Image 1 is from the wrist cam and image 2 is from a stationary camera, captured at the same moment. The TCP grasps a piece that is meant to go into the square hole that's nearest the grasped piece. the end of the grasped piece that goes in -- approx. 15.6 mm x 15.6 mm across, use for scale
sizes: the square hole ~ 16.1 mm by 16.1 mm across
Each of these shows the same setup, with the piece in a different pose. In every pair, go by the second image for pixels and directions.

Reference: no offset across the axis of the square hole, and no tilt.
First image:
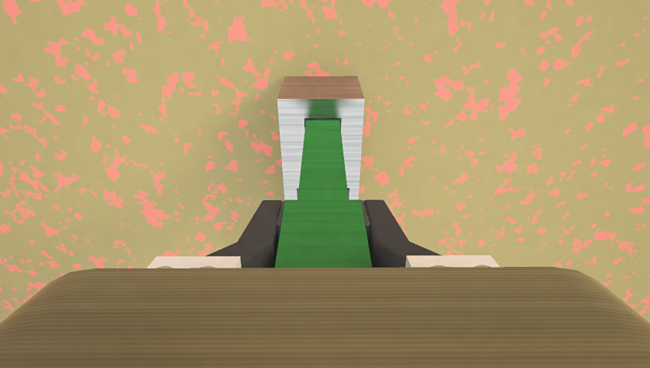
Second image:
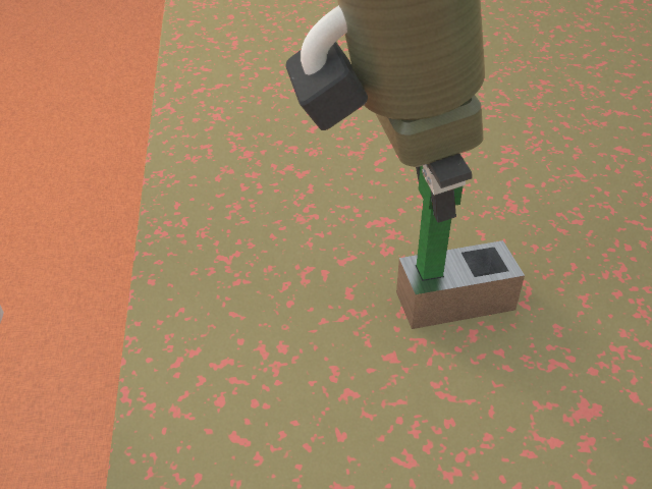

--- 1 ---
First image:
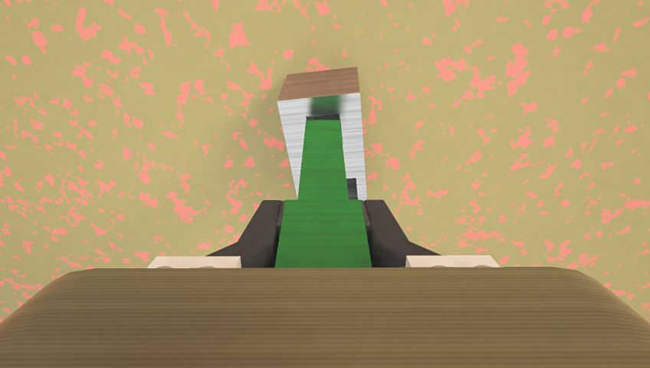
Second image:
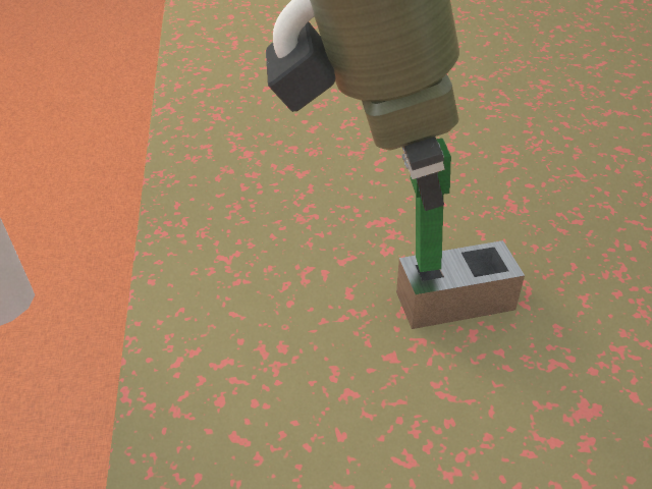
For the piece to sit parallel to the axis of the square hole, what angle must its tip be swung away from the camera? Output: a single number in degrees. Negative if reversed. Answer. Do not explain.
+2
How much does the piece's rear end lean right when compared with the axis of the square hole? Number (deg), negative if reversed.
-5
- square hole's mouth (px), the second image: [429, 271]

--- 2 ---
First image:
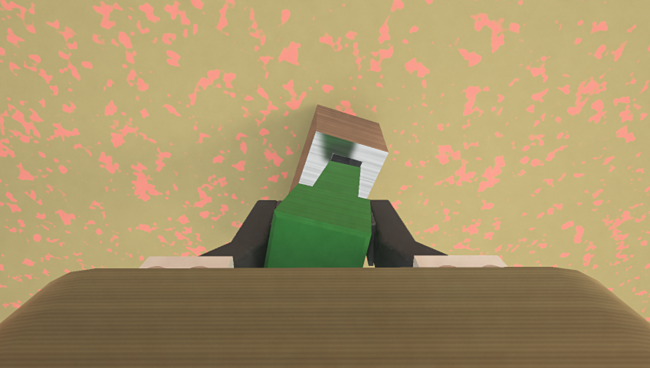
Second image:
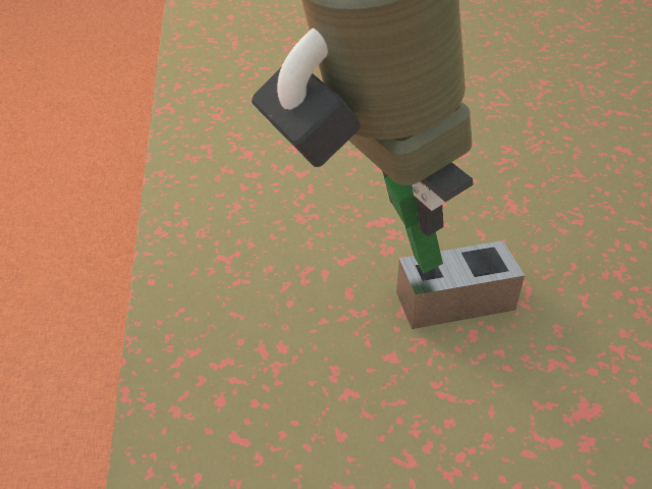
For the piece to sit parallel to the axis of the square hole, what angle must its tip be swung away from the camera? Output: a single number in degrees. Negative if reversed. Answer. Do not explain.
-19
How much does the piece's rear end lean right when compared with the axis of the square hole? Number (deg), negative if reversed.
-10
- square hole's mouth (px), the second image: [429, 271]

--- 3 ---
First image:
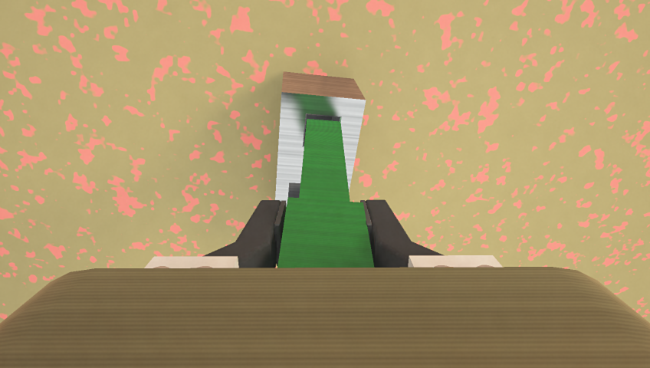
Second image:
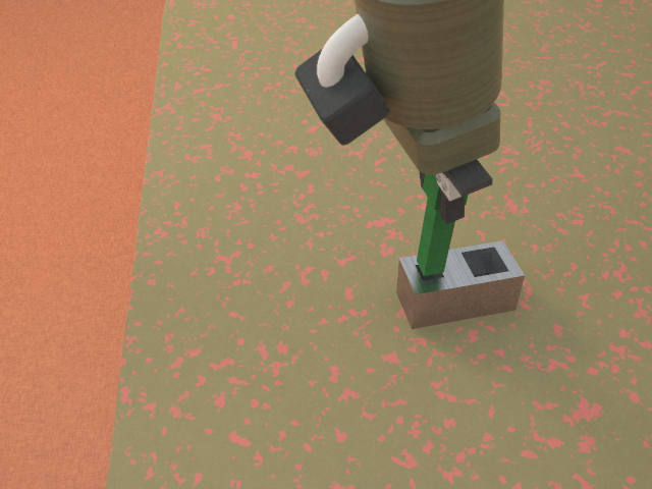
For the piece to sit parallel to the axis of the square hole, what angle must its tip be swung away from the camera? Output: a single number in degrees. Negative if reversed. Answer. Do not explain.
-3
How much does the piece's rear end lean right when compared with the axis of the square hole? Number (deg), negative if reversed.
+3
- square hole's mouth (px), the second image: [429, 271]

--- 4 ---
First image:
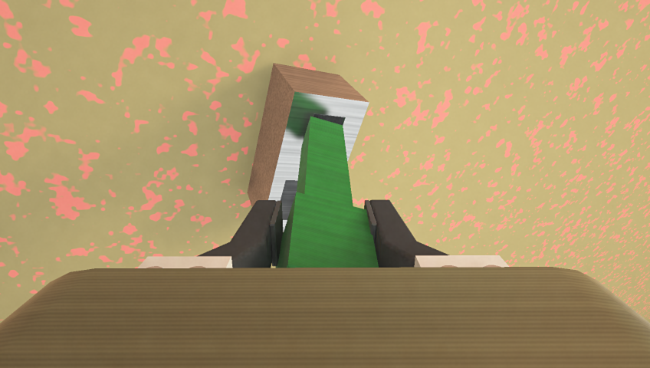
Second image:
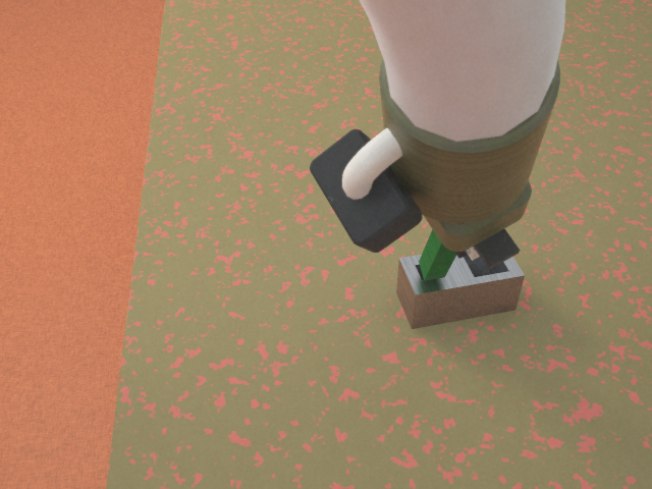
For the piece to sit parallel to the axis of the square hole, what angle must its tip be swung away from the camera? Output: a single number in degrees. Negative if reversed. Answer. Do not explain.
-20
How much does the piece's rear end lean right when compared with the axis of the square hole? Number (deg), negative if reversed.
+8
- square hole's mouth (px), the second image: [429, 271]

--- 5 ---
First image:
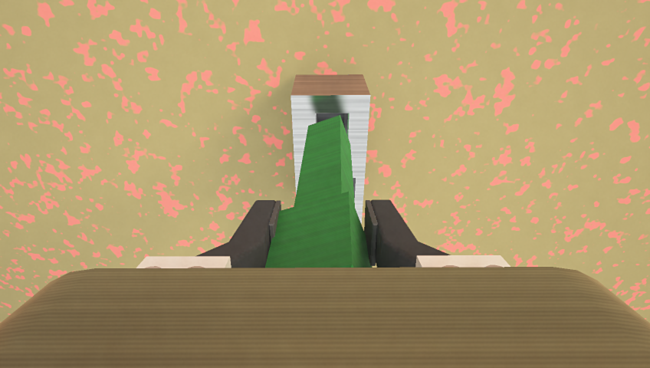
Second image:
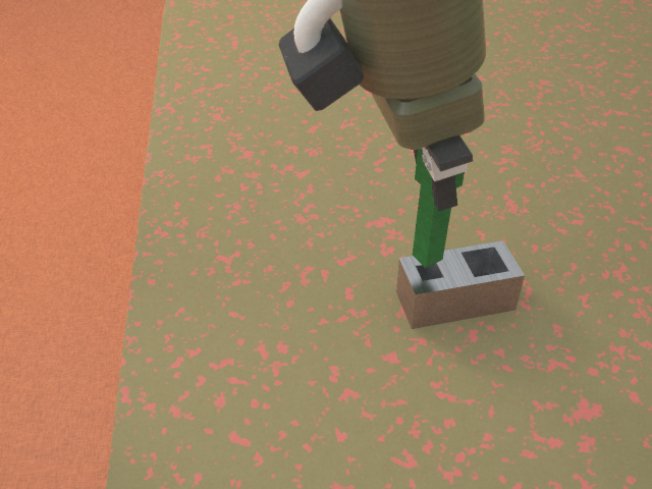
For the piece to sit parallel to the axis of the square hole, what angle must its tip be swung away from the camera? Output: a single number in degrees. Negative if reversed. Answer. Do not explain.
-2
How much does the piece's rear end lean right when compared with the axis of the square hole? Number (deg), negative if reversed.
+1
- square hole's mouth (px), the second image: [429, 271]
